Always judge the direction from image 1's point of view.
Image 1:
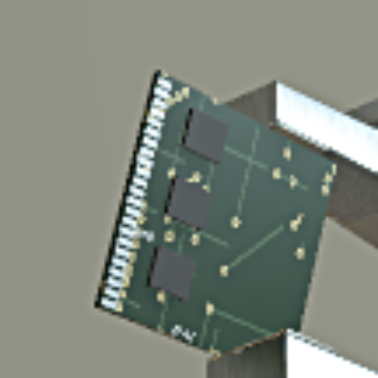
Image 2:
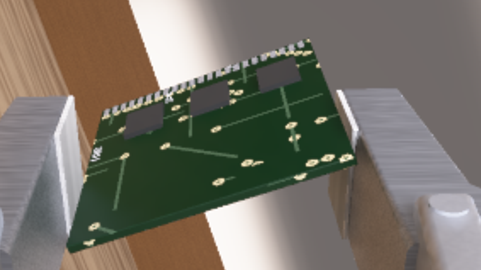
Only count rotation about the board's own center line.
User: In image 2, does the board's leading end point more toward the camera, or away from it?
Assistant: Away

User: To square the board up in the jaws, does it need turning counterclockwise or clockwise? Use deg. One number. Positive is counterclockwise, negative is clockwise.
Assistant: 19
